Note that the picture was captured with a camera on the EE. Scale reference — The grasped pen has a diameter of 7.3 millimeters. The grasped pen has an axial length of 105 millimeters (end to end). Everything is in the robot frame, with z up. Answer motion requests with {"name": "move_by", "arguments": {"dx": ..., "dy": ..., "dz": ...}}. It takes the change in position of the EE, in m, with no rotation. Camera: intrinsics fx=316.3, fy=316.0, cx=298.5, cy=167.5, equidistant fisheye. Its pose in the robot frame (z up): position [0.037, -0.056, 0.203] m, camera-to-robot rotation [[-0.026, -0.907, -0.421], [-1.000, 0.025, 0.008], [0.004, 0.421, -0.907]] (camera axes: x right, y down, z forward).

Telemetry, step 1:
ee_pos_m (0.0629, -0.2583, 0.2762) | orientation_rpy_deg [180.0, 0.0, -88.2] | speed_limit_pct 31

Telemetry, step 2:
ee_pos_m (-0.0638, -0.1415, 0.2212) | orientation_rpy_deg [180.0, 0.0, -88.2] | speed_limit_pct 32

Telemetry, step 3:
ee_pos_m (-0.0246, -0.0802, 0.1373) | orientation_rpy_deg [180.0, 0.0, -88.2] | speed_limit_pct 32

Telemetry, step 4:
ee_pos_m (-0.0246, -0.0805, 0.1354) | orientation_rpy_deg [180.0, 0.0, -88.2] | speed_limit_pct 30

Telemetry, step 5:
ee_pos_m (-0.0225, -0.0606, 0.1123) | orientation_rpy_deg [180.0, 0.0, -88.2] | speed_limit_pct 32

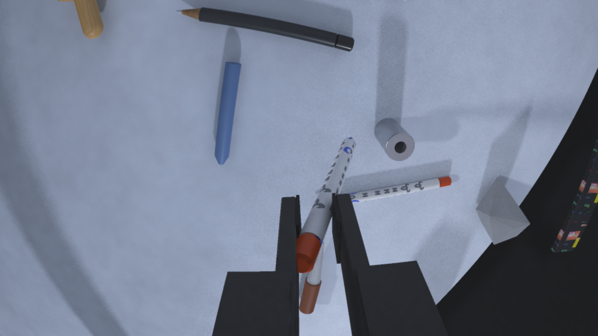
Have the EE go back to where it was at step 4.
{"name": "move_by", "arguments": {"dx": -0.0021, "dy": -0.0199, "dz": 0.0231}}
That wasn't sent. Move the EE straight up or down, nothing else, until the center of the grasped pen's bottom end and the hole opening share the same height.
{"name": "move_by", "arguments": {"dx": 0.0000, "dy": 0.0000, "dz": -0.0080}}
